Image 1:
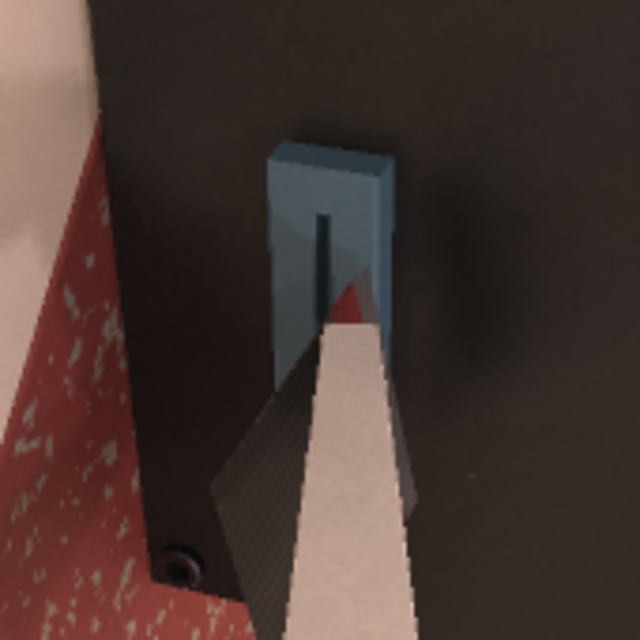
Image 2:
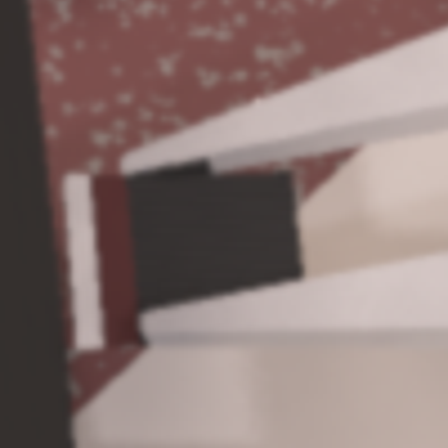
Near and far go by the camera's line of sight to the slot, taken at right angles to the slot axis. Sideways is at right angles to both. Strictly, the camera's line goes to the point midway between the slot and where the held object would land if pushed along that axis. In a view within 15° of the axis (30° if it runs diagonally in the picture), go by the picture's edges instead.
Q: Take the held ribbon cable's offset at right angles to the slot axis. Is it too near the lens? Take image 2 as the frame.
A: Yes
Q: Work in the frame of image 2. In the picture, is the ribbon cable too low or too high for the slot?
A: It's too high in the picture.
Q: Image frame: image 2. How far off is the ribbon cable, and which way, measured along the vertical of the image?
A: 6.4 mm toward the top
